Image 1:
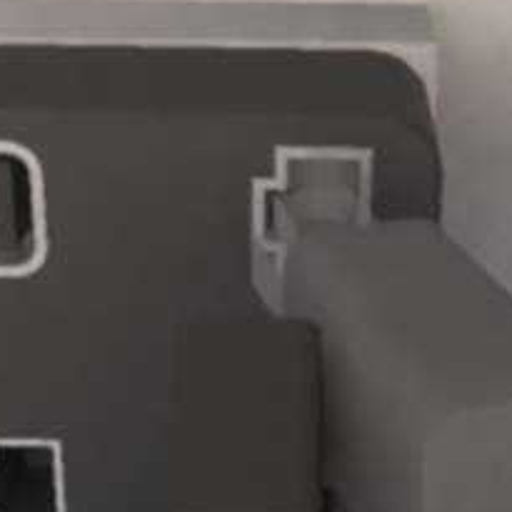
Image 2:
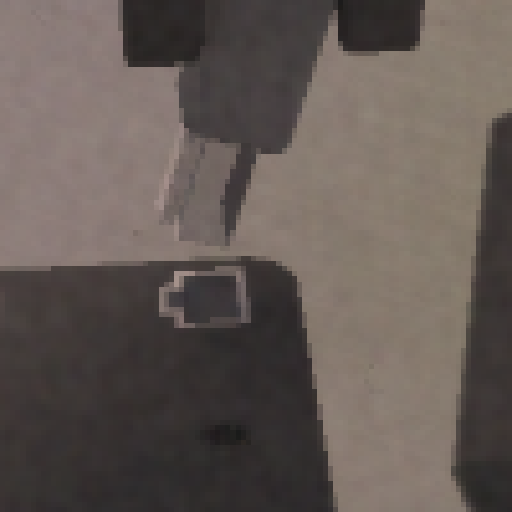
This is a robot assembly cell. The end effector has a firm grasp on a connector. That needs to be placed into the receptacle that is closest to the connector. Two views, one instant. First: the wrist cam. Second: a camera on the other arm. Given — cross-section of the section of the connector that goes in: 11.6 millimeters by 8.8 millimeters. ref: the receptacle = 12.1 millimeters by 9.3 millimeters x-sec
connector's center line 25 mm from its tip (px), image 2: (253, 47)
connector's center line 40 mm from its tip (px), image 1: (491, 479)
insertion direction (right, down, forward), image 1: [0.04, -0.37, 0.93]
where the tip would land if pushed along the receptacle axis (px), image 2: (203, 295)
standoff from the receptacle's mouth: 10.5 mm
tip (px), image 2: (199, 222)
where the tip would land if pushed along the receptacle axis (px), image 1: (313, 208)
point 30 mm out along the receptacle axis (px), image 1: (315, 356)
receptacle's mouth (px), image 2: (210, 297)

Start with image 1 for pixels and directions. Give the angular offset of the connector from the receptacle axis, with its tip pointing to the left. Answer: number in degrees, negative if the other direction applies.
18.2

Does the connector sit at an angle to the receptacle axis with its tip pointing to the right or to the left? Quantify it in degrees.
left, 18.2°

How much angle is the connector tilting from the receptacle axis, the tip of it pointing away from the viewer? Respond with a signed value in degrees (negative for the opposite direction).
0.9

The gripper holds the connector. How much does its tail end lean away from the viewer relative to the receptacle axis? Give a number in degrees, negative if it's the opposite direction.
-0.9
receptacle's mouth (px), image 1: (322, 216)

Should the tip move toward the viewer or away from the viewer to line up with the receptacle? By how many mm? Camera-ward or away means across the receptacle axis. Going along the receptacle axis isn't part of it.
away, 0.8 mm

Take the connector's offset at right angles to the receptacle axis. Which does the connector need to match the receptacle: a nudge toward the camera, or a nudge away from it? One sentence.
It needs a nudge away from the camera.
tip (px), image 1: (310, 249)

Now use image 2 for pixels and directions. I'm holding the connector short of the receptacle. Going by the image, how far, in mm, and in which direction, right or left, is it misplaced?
0.9 mm, left

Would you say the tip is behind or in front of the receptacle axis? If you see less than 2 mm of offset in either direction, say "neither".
neither
